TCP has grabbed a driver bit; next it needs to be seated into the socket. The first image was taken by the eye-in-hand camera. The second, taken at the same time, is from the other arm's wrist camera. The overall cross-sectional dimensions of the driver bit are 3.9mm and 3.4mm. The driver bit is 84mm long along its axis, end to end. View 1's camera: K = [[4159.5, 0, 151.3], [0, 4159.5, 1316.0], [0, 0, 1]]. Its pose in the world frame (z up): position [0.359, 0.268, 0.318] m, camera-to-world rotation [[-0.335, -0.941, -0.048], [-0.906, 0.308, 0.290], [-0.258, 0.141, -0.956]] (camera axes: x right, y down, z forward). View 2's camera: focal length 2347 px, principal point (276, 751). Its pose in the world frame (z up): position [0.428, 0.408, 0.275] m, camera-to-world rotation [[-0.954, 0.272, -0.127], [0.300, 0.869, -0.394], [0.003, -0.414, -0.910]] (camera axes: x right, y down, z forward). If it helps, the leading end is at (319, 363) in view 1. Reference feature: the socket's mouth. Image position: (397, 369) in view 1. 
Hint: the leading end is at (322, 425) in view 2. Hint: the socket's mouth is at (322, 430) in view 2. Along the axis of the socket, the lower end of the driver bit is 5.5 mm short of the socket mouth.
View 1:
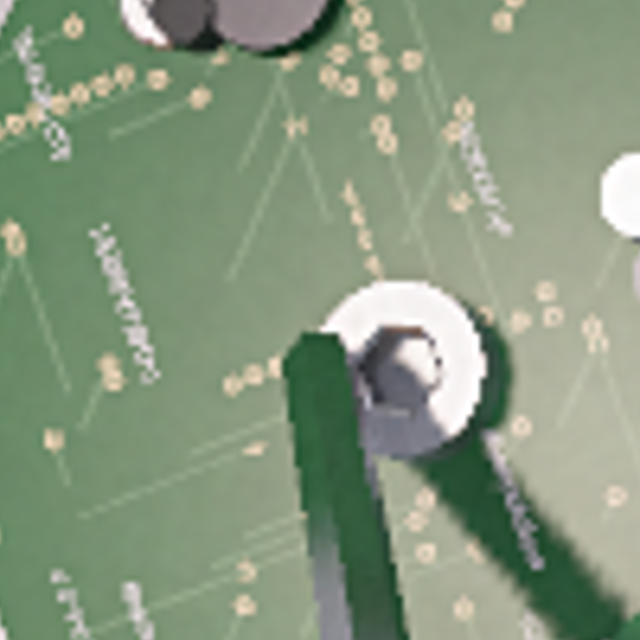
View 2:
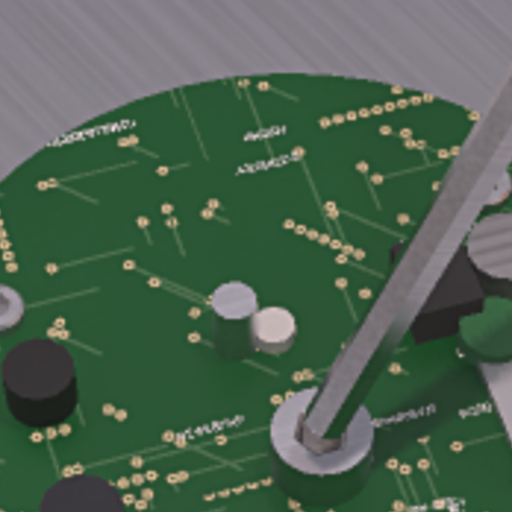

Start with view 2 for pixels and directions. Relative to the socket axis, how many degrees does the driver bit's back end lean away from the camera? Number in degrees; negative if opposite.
16
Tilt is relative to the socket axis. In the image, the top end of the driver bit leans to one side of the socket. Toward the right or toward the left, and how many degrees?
Toward the right, 23°
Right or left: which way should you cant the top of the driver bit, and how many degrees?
Left, 23 degrees
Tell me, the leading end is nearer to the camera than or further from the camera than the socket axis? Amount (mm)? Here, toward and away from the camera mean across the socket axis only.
Nearer, 3 mm
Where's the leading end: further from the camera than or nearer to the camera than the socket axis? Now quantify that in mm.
Nearer, 3 mm
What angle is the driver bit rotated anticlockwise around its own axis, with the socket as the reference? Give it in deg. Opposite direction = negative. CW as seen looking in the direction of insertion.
3
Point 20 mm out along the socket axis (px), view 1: (311, 337)
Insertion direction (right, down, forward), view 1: [0.26, -0.14, 0.96]
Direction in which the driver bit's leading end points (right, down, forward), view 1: [-0.02, -0.51, 0.86]
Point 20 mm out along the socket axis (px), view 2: (327, 295)
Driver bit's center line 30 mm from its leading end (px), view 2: (485, 154)
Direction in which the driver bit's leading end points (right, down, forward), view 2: [-0.40, 0.58, 0.71]
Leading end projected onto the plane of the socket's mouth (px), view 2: (321, 459)
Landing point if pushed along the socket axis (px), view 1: (342, 371)
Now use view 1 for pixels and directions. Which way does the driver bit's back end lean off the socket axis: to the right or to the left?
Right
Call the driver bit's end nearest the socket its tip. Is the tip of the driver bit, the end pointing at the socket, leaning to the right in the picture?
No
